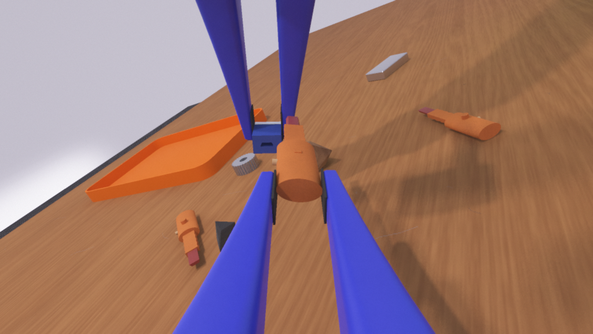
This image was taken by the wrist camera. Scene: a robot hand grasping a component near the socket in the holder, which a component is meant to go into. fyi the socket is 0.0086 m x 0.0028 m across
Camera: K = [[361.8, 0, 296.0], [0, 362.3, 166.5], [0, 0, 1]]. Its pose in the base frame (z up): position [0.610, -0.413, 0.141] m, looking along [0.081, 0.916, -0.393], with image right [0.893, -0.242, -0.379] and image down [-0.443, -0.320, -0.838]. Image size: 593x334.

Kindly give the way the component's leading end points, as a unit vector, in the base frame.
[0.23, 0.97, 0.04]
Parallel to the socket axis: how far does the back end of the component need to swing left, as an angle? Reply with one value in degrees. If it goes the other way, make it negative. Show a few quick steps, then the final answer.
Leading end at [292, 117]
50 mm back along its center line: [295, 150]
If it were straight, that would be at [292, 154]
The difference has a component of 3.1 px right
At about 2.01 px/mm, that's 3.1 / 2.01 = 1.5 mm
Its back end leans asin(1.5 / 50) = 2° that way, so its leading end points left
Final answer: 2
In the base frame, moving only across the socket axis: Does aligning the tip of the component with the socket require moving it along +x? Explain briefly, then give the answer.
Move right ≈ -14.7 mm, along [0.85, -0.22, -0.47]
Move farther from the camera ≈ 20.9 mm, along [-0.44, 0.19, -0.88]
x: -14.7 × 0.85 + 20.9 × -0.44 = -21.7 mm
Final answer: No
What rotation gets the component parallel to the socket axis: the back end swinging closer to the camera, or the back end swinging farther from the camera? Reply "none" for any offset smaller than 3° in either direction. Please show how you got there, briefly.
If it were straight, the component would be seen about 21° from end-on
It's seen about 19° from end-on
Its back end leans 21 - 19 = 2° closer to the camera, so its leading end points farther from the camera
Final answer: none
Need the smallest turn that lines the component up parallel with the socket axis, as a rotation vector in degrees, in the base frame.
[1, 0, -3]
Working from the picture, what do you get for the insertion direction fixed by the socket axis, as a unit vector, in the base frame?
[0.28, 0.96, 0.06]
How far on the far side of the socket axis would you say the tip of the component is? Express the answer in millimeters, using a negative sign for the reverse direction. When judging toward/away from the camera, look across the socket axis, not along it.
-20.9
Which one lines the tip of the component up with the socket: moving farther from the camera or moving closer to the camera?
Farther
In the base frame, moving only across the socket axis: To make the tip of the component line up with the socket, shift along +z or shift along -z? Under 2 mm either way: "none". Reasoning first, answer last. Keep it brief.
Move right ≈ -14.7 mm, along [0.85, -0.22, -0.47]
Move farther from the camera ≈ 20.9 mm, along [-0.44, 0.19, -0.88]
z: -14.7 × -0.47 + 20.9 × -0.88 = -11.5 mm
Final answer: -z
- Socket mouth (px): [266, 144]
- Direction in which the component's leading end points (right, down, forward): [-0.04, -0.45, 0.89]
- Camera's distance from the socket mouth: 23.7 cm
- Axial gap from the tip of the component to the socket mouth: 2.5 mm
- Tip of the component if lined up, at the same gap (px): [266, 146]
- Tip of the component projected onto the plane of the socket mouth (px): [292, 116]
